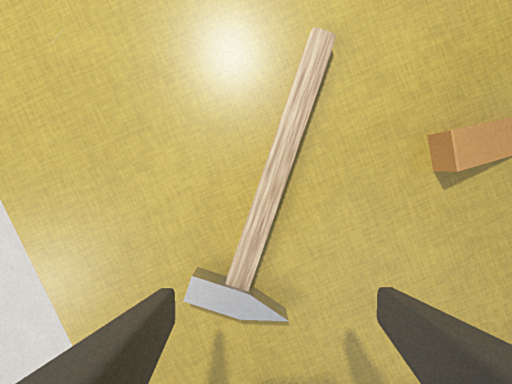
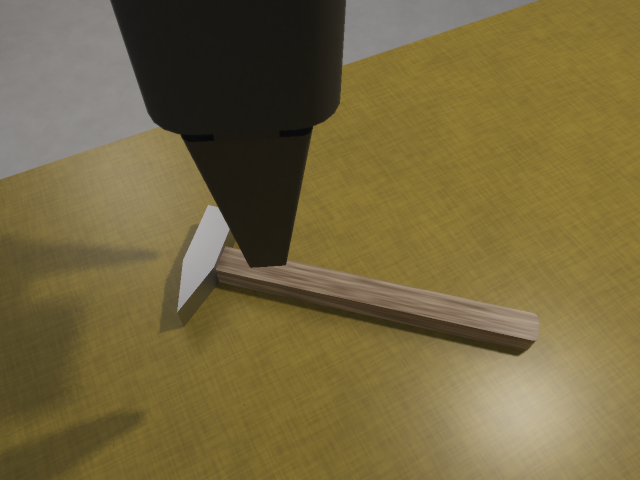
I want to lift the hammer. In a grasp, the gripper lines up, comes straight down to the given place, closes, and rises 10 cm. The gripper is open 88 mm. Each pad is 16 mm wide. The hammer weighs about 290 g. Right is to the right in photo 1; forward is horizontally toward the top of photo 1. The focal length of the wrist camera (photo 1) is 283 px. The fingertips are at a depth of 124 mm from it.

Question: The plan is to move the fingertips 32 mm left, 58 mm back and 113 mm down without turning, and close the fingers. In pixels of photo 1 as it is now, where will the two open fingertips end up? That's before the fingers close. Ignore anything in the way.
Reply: (175, 308) and (278, 307)

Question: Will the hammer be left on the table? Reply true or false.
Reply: true

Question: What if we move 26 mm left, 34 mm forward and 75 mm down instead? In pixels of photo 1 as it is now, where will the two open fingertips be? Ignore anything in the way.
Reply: (166, 206) and (294, 206)

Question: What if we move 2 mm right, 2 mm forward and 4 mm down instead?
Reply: (183, 296) and (378, 295)
